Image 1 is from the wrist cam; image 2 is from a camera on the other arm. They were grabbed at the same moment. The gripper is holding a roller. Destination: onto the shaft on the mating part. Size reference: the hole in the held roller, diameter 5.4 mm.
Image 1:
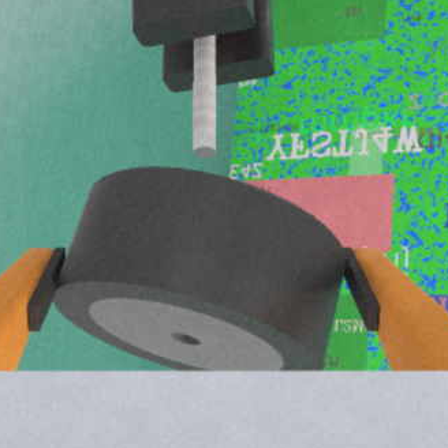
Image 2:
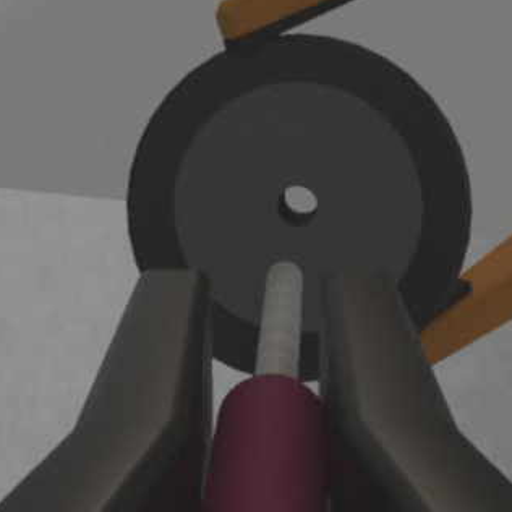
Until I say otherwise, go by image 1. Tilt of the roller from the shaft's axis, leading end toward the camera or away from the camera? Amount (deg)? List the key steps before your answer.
If it were straight, the roller would be seen about 64° from end-on
It's seen about 68° from end-on
Its back end leans 68 - 64 = 4° away from the camera, so its leading end points toward the camera
Answer: toward, 4 deg

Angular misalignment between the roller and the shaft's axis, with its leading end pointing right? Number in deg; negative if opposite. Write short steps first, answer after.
Leading end at (217, 230)
20 mm back along its center line: (186, 335)
If it were straight, that would be at (217, 337)
The difference has a component of 31.6 px left
At about 5.94 px/mm, that's 31.6 / 5.94 = 5.3 mm
Its back end leans asin(5.3 / 20) = 15° that way, so its leading end points right
Answer: 15

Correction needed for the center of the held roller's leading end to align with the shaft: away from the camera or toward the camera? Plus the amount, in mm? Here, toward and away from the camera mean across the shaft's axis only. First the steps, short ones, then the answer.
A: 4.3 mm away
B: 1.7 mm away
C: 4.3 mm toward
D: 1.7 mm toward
Image 1: leading end at (217, 230), shaft at (204, 152)
Image 2: leading end at (297, 206), shaft at (284, 278)
Let g be the gap along the axis, d the offset away from image 1's camera, and s the offset to the right in image 1
s ≈ 2.2 mm
In image 1 it looks 13.8 mm out along the axis: 0.86 g + 0.51 d = 13.8
In image 2 it looks 0.8 mm across the axis (right is positive): -0.94 d - 0.35 s = 0.8
Solving: g = 17.0 mm, d = -1.7 mm
Answer: B
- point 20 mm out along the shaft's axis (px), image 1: (204, 249)
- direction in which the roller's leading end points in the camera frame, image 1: [0.27, -0.89, 0.37]
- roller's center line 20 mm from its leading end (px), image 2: (302, 195)
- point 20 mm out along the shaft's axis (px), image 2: (289, 216)
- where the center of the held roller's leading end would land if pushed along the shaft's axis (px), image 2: (293, 258)
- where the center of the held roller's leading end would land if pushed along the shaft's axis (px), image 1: (216, 147)

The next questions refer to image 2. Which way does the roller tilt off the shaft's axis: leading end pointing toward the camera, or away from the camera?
toward

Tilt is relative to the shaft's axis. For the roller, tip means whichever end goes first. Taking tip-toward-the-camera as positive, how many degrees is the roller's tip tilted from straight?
16 degrees
